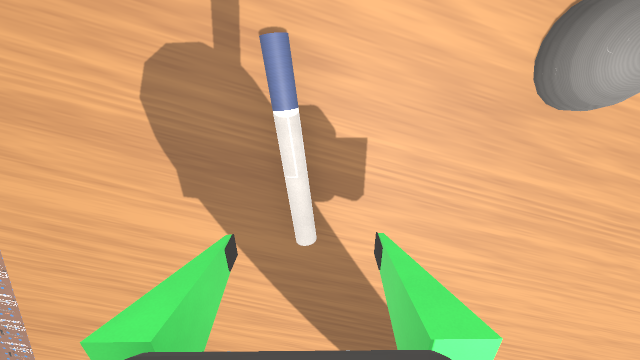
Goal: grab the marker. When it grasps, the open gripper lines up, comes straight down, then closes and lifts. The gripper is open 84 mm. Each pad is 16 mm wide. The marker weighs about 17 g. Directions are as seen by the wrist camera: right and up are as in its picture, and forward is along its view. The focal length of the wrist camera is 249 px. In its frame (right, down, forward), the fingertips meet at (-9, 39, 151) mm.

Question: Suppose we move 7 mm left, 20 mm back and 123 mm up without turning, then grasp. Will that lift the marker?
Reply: No.

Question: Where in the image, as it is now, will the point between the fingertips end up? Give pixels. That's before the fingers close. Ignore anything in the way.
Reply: (289, 18)
